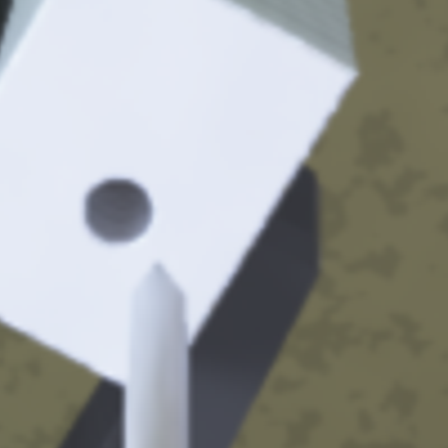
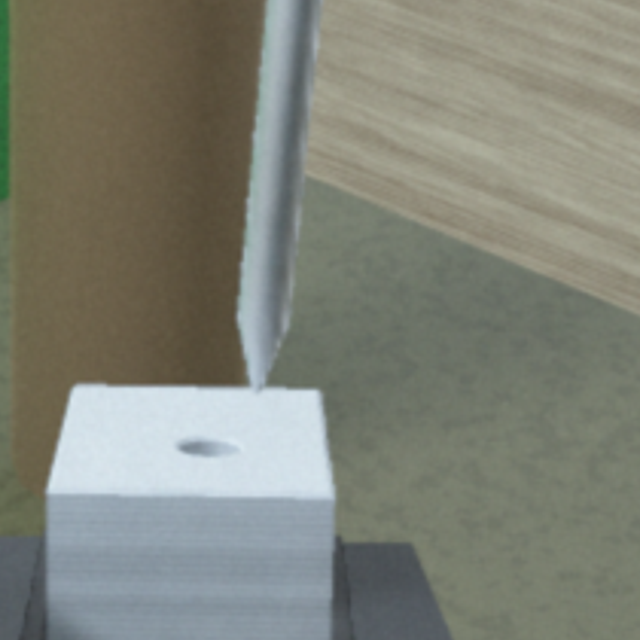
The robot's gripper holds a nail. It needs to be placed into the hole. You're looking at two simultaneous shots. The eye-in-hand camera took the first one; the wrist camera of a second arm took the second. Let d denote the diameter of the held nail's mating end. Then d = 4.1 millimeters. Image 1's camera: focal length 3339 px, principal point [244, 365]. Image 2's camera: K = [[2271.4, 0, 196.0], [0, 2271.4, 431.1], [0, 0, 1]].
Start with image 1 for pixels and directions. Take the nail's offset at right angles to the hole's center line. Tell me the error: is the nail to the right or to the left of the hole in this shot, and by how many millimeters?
To the right, 3 millimeters
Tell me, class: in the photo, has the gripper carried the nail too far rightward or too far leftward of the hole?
It has carried it too far rightward.
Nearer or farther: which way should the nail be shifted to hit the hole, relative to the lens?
Nearer
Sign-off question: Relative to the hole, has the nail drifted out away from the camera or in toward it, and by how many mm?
Out away from the camera, 2 mm
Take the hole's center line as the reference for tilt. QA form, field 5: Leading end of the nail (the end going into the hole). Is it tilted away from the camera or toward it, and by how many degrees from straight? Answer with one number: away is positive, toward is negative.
-7°
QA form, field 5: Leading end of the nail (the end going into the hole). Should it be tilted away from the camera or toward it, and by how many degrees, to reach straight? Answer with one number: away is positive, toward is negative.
7°
